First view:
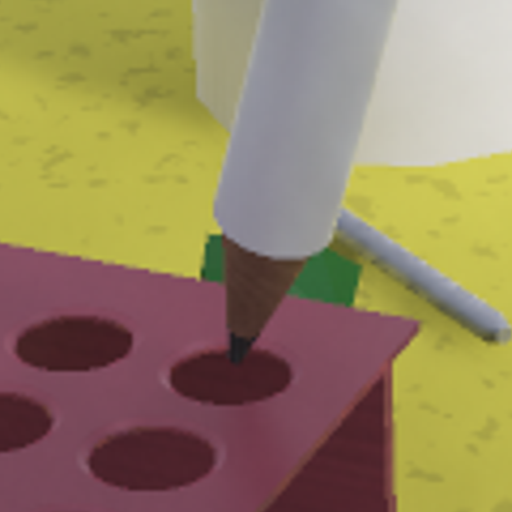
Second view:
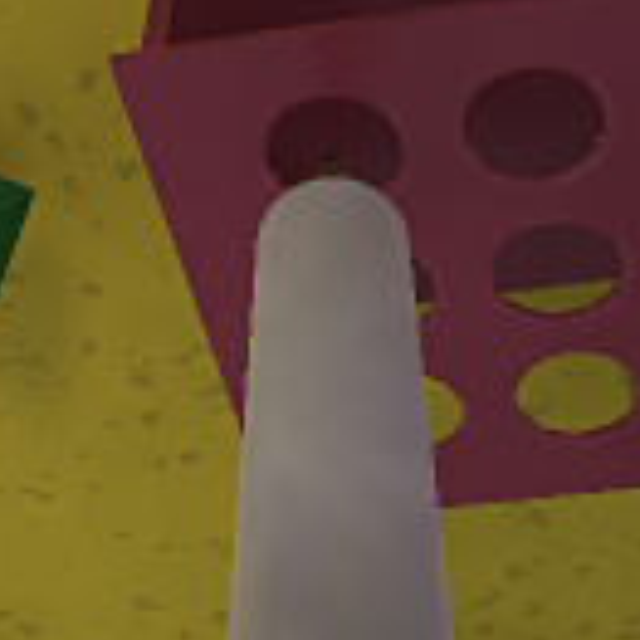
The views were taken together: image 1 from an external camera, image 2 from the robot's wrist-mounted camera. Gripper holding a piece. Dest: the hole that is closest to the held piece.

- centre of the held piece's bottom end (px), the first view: (235,360)
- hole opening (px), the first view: (230,369)
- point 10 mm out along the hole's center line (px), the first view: (226,303)
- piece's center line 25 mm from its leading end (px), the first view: (273,217)
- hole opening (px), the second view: (333,156)
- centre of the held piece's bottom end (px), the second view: (331,159)
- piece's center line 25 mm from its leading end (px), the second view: (332,248)
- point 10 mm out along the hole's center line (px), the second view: (330,213)
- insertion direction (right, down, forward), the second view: [0.04, -0.70, 0.71]
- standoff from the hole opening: 1 mm
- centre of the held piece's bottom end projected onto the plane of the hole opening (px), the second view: (331,151)
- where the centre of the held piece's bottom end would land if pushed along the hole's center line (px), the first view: (235,370)

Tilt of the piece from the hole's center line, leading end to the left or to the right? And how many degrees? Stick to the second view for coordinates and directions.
left, 1°

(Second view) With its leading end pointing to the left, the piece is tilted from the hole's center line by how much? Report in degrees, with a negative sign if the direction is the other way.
+1

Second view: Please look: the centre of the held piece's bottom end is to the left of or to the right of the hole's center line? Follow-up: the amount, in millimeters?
0 mm

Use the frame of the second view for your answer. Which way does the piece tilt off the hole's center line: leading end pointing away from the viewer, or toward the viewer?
away

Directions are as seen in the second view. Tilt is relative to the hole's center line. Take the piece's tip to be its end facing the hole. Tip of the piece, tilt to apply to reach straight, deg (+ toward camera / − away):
19°
